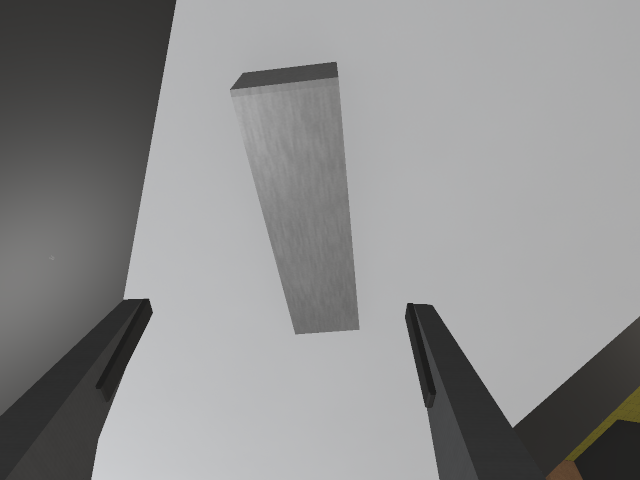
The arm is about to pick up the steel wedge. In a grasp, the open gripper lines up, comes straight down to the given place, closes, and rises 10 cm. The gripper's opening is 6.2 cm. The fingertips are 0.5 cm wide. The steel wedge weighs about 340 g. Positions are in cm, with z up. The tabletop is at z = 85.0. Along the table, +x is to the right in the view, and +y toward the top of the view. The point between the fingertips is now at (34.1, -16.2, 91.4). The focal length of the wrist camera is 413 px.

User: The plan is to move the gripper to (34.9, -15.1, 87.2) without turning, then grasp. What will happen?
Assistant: The fingers miss it, and close on air.

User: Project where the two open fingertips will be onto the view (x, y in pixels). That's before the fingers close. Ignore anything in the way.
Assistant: (216, 187) and (414, 190)

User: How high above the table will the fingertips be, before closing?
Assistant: 2.2 cm
